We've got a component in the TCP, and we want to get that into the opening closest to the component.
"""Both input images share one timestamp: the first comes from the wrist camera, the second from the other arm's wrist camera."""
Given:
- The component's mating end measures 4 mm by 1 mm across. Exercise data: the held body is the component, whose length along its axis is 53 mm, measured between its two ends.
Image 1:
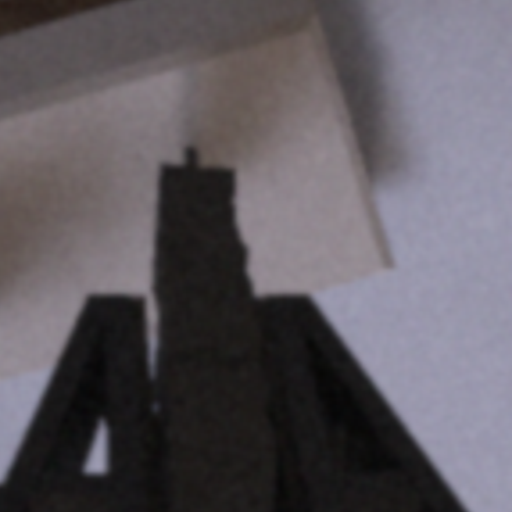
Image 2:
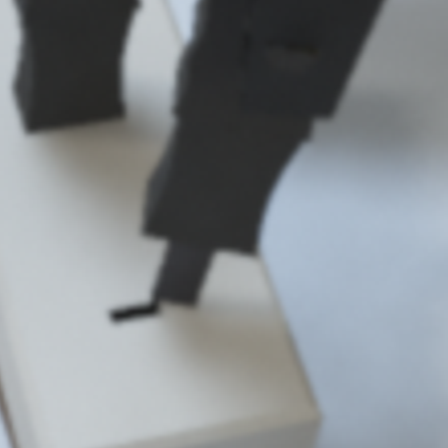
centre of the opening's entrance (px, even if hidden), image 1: (205, 204)
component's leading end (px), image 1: (189, 170)
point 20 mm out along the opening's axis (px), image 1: (226, 351)
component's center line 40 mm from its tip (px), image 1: (208, 430)
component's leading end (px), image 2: (173, 300)
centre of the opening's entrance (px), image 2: (135, 312)
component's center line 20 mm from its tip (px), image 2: (225, 151)
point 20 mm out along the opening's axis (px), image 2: (151, 169)
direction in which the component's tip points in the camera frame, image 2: [-0.21, 0.59, 0.78]
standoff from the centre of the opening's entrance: 0 mm
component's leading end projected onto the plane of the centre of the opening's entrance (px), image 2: (172, 302)
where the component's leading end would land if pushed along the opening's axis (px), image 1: (189, 168)
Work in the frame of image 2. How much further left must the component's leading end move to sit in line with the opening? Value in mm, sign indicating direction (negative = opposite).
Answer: 3
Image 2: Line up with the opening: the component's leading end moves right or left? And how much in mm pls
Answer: left, 3 mm
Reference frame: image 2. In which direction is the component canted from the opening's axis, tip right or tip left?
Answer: left
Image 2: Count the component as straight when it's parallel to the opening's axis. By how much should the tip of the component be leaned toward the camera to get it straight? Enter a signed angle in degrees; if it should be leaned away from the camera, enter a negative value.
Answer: -3°
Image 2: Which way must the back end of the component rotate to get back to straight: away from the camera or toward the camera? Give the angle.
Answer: Toward the camera, 3°
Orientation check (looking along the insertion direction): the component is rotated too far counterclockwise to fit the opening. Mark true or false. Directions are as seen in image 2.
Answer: False
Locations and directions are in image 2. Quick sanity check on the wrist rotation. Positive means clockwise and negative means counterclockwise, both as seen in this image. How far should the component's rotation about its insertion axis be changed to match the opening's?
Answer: -21°
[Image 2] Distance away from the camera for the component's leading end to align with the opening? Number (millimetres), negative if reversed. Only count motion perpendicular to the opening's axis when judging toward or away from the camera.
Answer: -2
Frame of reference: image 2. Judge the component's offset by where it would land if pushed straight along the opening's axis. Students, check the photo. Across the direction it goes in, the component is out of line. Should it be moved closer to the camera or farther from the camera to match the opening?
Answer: Closer
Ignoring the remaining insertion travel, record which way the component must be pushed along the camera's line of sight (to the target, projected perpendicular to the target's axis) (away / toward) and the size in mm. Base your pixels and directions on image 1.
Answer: Away, 3 mm
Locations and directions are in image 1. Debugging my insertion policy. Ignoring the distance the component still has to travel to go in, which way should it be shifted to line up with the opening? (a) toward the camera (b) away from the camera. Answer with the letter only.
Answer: b
